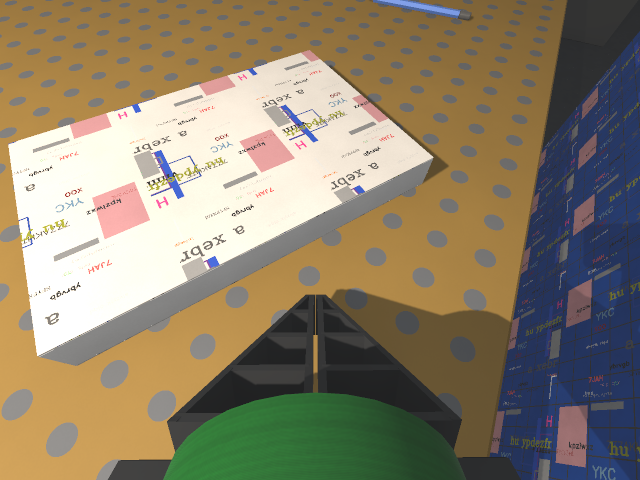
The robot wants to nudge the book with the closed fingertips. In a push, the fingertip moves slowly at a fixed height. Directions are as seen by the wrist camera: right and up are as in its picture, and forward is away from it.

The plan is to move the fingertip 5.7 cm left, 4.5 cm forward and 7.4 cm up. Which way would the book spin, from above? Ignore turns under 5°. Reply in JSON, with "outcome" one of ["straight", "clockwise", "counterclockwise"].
{"outcome": "straight"}
